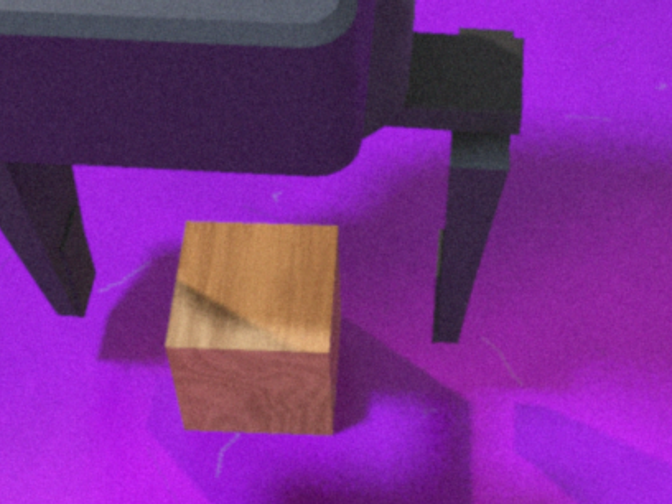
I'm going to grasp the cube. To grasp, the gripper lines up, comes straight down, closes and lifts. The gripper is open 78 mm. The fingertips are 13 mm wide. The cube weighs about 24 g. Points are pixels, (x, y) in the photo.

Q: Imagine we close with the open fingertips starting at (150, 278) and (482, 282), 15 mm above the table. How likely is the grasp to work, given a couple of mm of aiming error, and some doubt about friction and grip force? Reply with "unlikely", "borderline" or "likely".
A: likely
